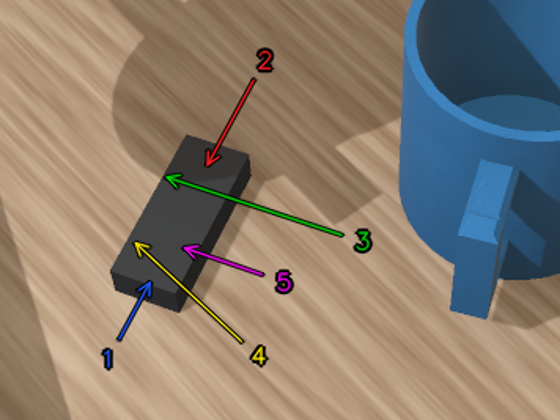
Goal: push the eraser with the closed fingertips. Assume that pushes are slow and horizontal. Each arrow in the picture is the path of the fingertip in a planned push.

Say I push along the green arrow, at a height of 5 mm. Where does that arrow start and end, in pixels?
From (342, 235) to (166, 177)

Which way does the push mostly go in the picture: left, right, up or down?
left

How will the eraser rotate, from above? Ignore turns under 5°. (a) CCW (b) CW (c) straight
a
